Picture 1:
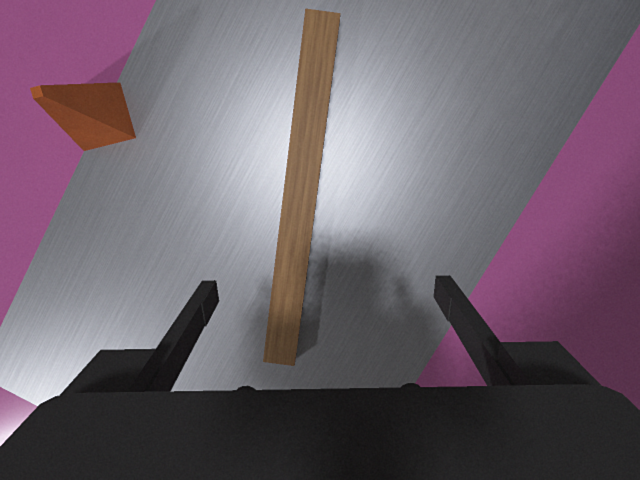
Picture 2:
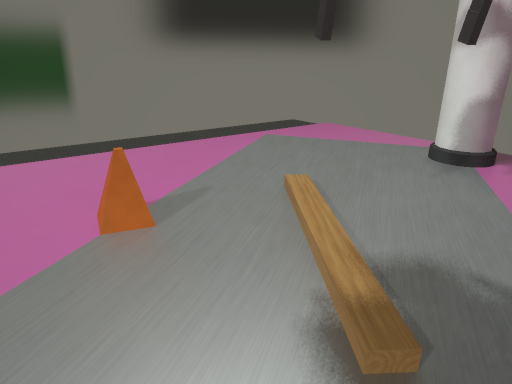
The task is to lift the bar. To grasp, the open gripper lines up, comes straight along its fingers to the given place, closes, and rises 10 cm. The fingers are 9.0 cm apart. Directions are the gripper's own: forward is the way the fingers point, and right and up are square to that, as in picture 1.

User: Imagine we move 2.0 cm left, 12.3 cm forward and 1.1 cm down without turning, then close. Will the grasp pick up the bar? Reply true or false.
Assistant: false

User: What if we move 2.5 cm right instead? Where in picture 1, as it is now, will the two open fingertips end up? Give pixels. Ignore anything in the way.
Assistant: (278, 289) and (495, 285)

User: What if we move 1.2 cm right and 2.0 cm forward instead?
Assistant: (255, 269) and (447, 265)
